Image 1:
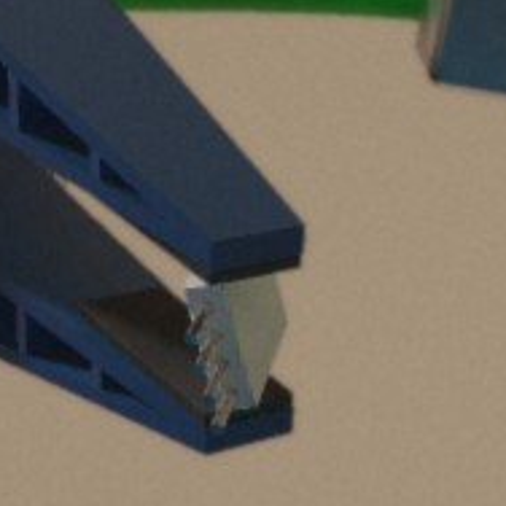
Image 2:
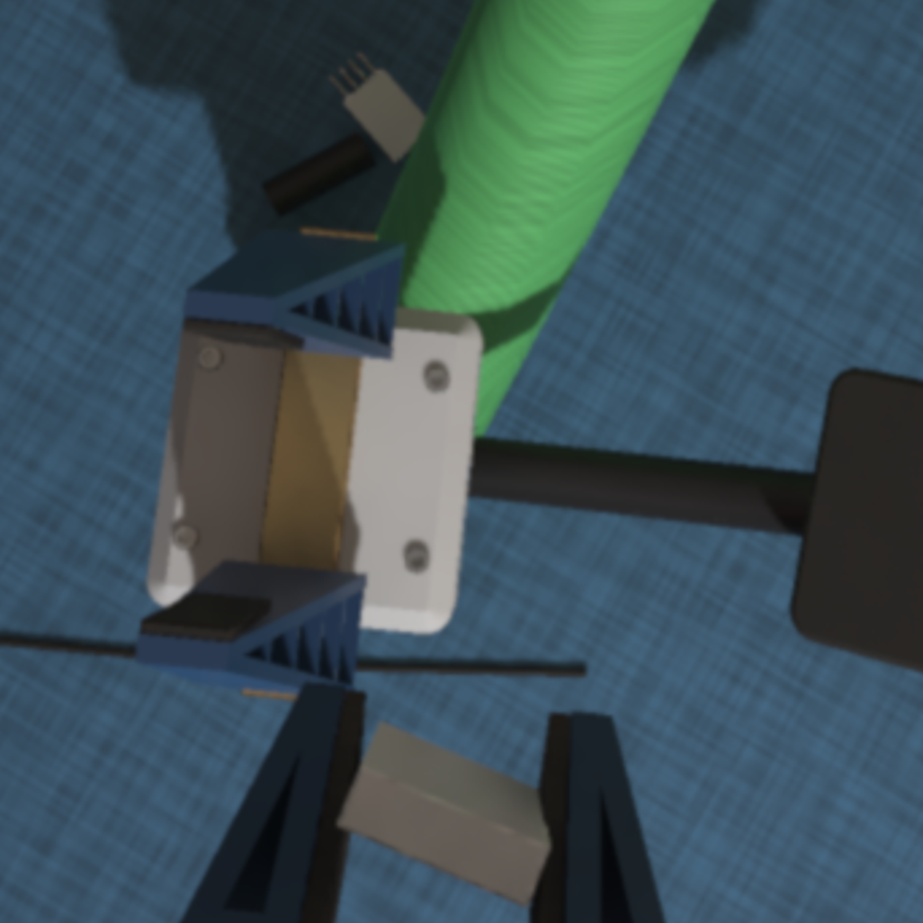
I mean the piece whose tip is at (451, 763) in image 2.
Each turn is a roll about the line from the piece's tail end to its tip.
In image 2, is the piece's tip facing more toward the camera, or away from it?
away
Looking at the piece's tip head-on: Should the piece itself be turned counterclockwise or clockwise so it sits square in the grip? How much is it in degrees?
16.1 degrees clockwise
